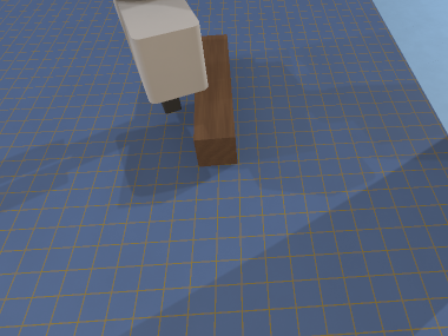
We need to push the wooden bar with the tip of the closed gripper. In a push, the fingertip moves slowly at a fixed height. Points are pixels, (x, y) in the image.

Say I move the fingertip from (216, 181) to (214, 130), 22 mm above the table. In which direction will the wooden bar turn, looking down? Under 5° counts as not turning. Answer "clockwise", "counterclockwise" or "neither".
neither
